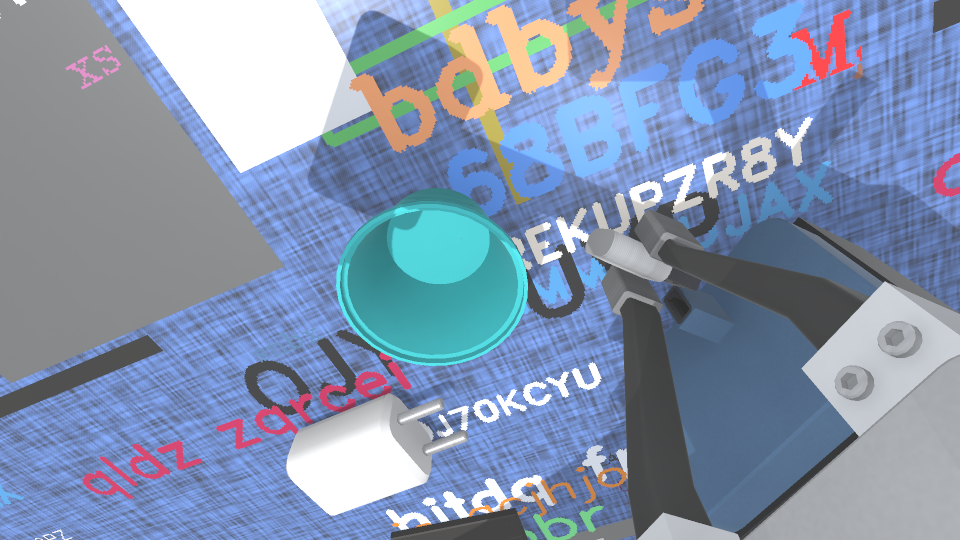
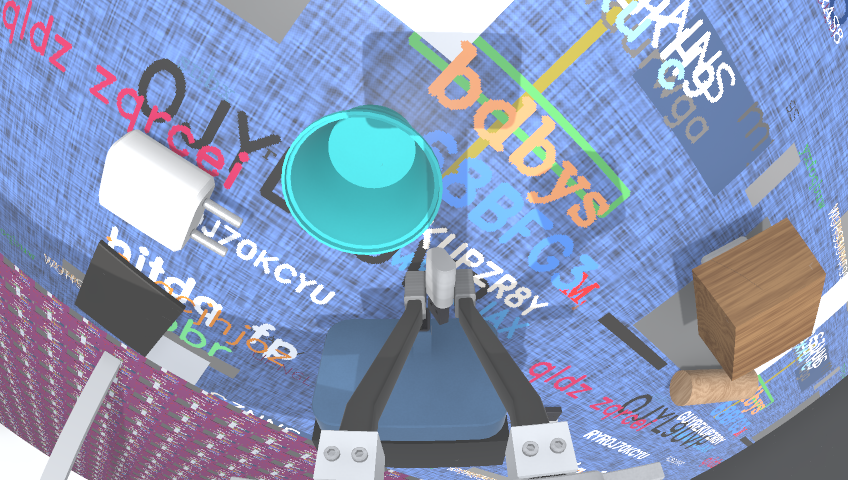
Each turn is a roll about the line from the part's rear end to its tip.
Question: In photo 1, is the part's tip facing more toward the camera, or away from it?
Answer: away

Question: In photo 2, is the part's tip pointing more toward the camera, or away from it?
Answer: away

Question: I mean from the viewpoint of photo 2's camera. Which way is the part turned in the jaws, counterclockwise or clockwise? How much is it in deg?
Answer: 26 degrees counterclockwise

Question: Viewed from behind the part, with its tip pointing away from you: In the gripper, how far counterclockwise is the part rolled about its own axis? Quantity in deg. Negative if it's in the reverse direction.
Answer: 26
